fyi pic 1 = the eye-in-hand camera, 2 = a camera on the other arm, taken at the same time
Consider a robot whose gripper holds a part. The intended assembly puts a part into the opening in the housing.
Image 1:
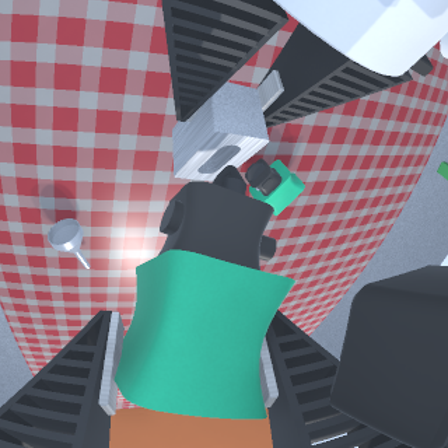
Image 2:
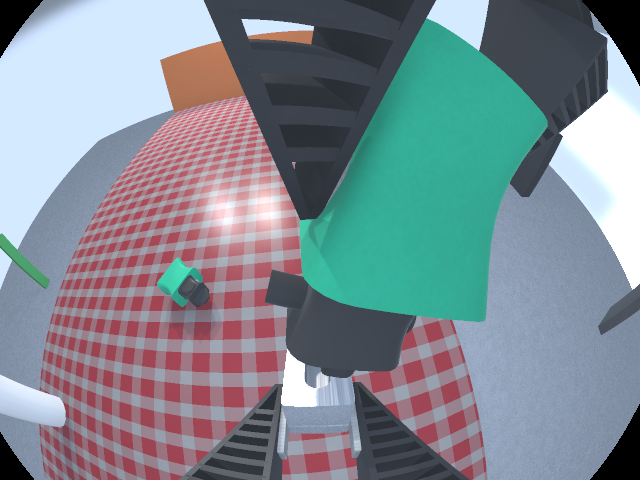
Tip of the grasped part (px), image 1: (226, 172)
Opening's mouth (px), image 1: (218, 160)
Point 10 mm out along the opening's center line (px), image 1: (220, 184)
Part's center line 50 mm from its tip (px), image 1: (193, 317)
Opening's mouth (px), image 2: (317, 359)
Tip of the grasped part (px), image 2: (325, 362)
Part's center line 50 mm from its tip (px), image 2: (391, 197)
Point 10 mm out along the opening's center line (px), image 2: (316, 339)
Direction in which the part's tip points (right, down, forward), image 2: [-0.27, 0.92, 0.29]
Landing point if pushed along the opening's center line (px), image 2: (325, 379)
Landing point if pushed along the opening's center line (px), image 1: (223, 149)
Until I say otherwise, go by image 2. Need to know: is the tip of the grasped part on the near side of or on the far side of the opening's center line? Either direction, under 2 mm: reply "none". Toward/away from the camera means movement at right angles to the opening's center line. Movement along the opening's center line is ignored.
Near side
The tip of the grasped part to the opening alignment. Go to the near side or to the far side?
Far side
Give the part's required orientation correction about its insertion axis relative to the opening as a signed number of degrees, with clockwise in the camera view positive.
3°
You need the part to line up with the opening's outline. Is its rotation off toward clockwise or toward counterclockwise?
It's off toward counterclockwise.
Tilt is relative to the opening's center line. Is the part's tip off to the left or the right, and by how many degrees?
The left, 17°
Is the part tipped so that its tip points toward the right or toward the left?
Its tip points toward the left.
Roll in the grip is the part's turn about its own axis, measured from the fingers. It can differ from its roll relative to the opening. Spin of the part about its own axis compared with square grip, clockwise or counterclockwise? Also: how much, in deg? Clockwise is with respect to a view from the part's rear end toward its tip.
Clockwise, 20°
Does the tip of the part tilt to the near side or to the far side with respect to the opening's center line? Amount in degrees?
Near side, 2°
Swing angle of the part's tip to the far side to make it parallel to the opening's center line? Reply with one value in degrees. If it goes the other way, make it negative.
2
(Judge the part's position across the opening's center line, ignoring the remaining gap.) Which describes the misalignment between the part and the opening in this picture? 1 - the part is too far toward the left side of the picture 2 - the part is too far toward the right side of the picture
2
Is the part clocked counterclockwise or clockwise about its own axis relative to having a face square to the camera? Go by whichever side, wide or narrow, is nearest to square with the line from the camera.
Counterclockwise
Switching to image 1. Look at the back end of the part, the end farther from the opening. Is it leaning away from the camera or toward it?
Toward it
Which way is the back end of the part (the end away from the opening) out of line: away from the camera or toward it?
Toward it
